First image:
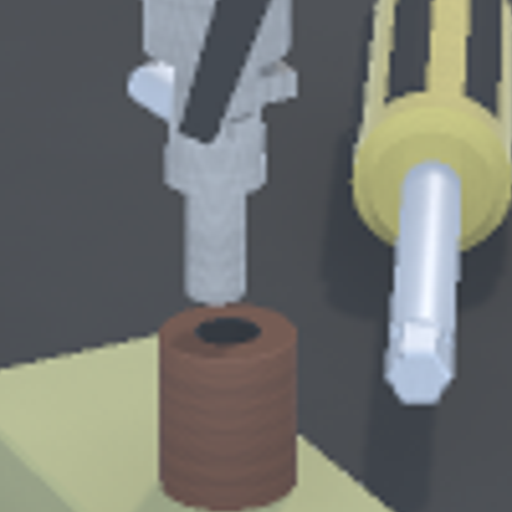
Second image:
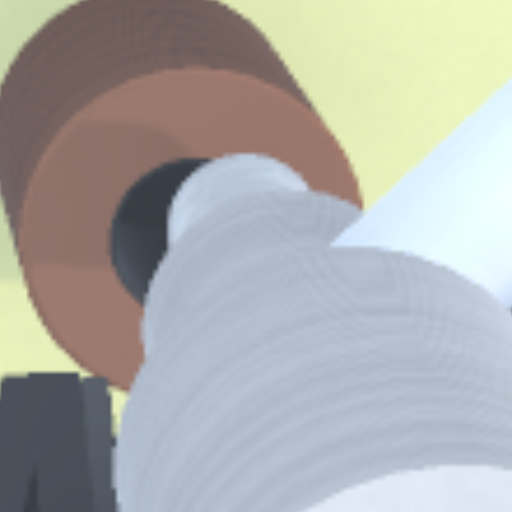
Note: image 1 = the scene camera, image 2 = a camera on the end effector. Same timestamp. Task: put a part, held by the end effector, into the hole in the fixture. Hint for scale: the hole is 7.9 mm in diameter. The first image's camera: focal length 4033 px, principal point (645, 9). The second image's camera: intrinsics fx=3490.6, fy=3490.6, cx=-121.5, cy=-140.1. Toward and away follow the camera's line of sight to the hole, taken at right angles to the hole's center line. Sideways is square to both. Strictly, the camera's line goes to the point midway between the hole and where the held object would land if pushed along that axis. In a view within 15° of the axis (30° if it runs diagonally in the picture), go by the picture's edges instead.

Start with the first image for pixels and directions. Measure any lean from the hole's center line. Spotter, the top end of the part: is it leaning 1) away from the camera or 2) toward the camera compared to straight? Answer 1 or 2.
2

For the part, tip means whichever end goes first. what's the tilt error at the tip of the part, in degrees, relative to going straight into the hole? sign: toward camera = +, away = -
-1.5°

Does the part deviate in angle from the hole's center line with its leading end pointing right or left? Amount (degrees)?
0.3° left

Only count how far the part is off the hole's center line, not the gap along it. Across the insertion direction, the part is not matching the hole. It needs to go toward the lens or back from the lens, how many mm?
Toward the lens, 2.3 mm.

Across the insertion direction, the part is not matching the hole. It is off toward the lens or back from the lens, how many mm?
Back from the lens, 2.3 mm.
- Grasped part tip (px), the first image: (216, 291)
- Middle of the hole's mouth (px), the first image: (227, 331)
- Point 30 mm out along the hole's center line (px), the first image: (226, 114)
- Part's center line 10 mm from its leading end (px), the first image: (216, 221)
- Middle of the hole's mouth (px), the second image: (193, 239)
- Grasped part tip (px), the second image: (243, 226)
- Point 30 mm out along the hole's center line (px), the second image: (283, 432)
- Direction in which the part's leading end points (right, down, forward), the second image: [-0.01, -0.18, 0.98]
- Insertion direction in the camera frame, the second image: [-0.04, -0.17, 0.99]
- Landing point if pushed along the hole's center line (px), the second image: (230, 202)
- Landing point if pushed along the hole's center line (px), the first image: (216, 324)

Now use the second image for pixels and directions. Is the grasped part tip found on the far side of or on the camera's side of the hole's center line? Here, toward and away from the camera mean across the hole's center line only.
Camera's side

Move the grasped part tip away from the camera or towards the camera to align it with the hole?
Away
